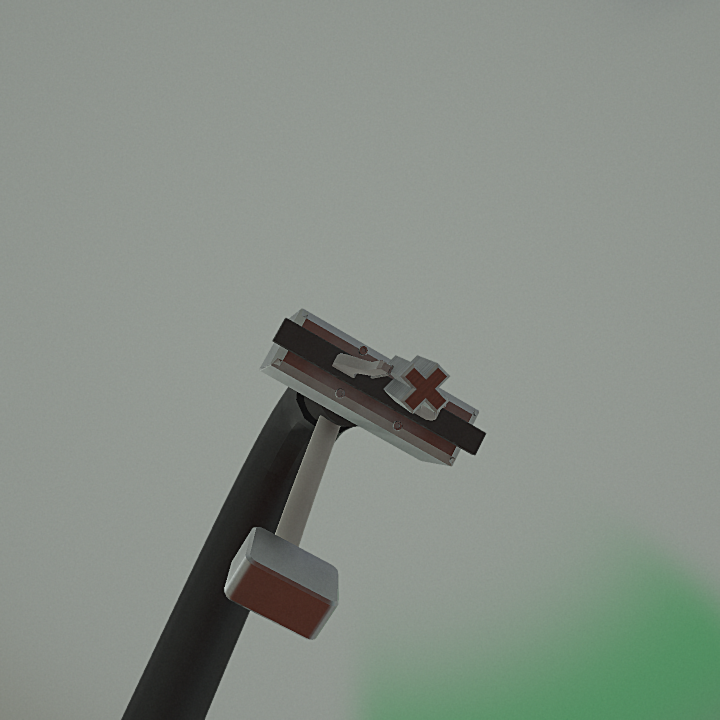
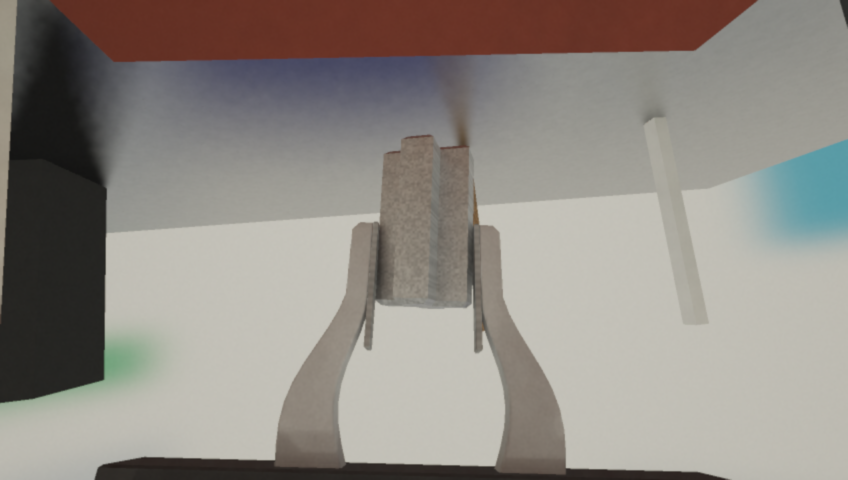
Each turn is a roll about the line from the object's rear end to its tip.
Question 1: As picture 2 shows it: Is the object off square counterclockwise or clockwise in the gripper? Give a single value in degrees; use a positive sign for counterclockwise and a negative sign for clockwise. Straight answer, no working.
15

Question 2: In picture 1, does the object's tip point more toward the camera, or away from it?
toward

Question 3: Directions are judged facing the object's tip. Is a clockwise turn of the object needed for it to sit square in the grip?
no

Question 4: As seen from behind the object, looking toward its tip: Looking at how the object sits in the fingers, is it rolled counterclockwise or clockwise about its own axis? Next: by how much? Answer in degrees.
15 deg counterclockwise
